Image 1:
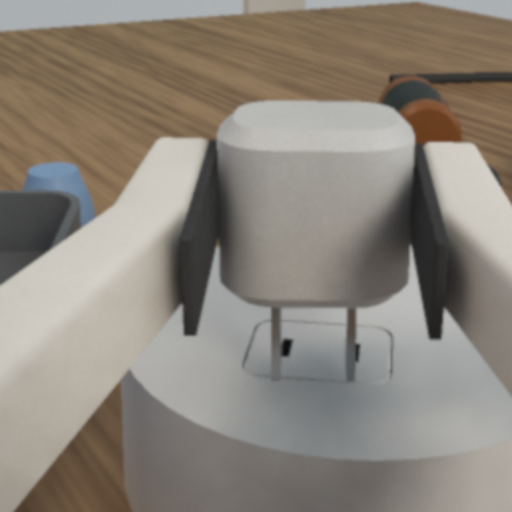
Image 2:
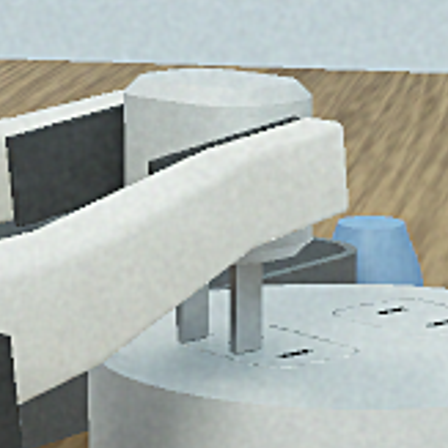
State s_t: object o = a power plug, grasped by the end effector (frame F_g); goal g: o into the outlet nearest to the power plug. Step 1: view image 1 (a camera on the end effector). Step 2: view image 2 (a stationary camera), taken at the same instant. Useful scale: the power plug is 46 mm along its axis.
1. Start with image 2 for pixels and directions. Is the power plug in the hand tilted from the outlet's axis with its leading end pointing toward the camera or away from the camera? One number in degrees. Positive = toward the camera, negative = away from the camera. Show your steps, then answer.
If it were straight, the power plug would be seen about 76° from end-on
It's seen about 77° from end-on
Its back end leans 77 - 76 = 1° away from the camera, so its leading end points toward the camera
So: 1
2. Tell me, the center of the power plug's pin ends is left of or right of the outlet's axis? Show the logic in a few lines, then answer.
Leading end at (219, 346), outlet at (270, 346)
Gap along the axis ≈ 1.9 mm
Pushed straight in, it lands at (219, 357)
Its miss has a component of 51.2 px left
Scale that way ≈ 5.84 px/mm
Offset = 51.2 / 5.84 = 8.8 mm
So: left
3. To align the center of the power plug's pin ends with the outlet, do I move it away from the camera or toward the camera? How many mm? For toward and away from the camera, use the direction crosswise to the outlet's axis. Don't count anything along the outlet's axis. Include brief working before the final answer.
Image 2: leading end at (219, 346), outlet at (270, 346)
Image 1: leading end at (313, 372), outlet at (320, 349)
Let g be the gap along the axis, d the offset away from image 2's camera, and s the offset to the right in image 2
s ≈ -8.8 mm
In image 2 it looks 0.1 mm out along the axis: 0.97 g + 0.24 d = 0.1
In image 1 it looks -1.1 mm across the axis (right is positive): -0.7 d + 0.71 s = -1.1
Solving: g = 1.9 mm, d = -7.4 mm
So: 7.4 mm away
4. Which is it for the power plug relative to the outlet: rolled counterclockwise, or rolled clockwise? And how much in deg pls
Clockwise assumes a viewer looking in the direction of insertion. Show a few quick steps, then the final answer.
Across its leading end, its midline runs from (189, 339) to (249, 352)
Matched to the outlet, that would run from (192, 339) to (246, 353)
So it's rolled about 5° counterclockwise
So: 5° counterclockwise
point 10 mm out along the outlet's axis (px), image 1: (321, 300)
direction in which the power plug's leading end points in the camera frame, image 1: [-0.01, 0.97, 0.25]
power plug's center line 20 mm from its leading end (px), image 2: (218, 230)
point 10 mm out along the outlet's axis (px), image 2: (270, 290)
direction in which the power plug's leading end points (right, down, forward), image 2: [-0.01, 0.96, 0.26]
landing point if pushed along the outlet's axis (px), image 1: (312, 382)
